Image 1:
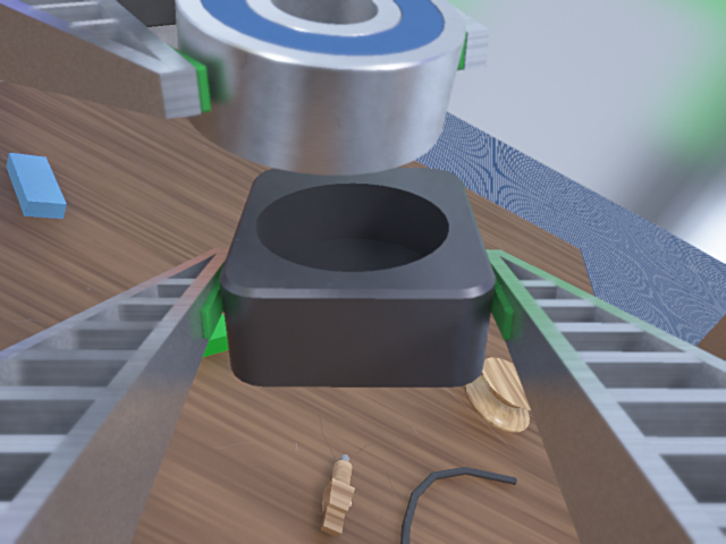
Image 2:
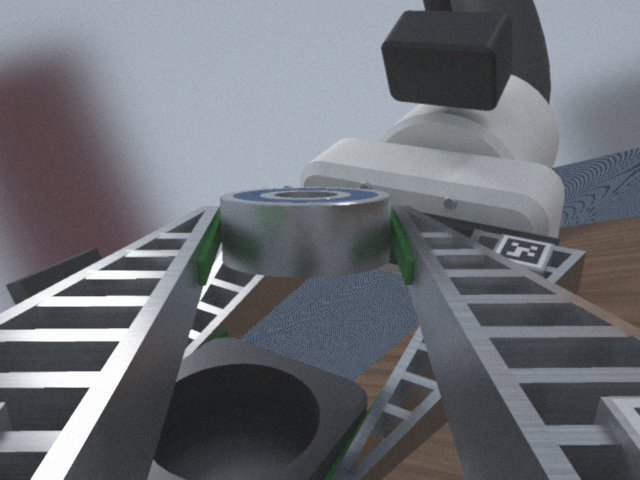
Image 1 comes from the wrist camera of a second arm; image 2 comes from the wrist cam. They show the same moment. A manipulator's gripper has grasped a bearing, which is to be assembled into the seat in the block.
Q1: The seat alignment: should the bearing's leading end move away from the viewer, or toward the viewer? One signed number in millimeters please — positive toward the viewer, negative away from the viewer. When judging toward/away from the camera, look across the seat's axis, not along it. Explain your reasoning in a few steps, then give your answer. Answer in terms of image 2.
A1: Image 2: leading end at [306, 257], seat at [232, 415]
Image 1: leading end at [315, 101], seat at [352, 222]
Let g be the gap along the axis, d the offset away from image 2's camera, and s the offset to the right in image 2
s ≈ 19.2 mm
In image 2 it looks 35.5 mm out along the axis: 0.77 g + 0.64 d - 0.06 s = 35.5
In image 1 it looks 19.1 mm out along the axis: 0.89 g - 0.37 d - 0.27 s = 19.1
Solving: g = 34.1 mm, d = 16.3 mm
Answer: 16.3
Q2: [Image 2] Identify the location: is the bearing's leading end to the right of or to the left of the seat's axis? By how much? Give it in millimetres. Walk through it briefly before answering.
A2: Leading end at [306, 257], seat at [232, 415]
Gap along the axis ≈ 33.9 mm
Pushed straight in, it lands at [306, 370]
Its miss has a component of 75.0 px to the right
Scale that way ≈ 3.9 px/mm
Offset = 75.0 / 3.9 = 19.2 mm
Answer: 19.2 mm right
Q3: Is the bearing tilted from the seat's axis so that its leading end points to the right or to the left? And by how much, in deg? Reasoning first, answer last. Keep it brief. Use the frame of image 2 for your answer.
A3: Leading end at [306, 257]
10 mm back along its center line: [305, 217]
If it were straight, that would be at [306, 219]
The difference has a component of 0.3 px to the right
At about 4.09 px/mm, that's 0.3 / 4.09 = 0.1 mm
Its rear end leans asin(0.1 / 10) = 1° that way, so its leading end points to the left
Answer: 1° left
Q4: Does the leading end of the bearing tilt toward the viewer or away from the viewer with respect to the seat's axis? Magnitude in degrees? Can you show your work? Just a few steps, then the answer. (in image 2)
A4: If it were straight, the bearing would be seen about 65° from end-on
It's seen about 78° from end-on
Its rear end leans 78 - 65 = 13° away from the viewer, so its leading end points toward the viewer
Answer: 13° toward
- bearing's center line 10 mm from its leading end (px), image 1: [321, 40]
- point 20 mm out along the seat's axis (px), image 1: [352, 134]
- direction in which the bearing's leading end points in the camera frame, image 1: [-0.13, 0.74, 0.66]
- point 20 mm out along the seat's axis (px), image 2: [228, 345]
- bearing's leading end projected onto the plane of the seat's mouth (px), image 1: [320, 281]
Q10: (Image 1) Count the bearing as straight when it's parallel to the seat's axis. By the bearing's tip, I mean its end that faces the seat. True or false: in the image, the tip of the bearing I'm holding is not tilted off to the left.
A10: False
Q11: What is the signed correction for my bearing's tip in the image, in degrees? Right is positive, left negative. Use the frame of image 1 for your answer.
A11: 7°
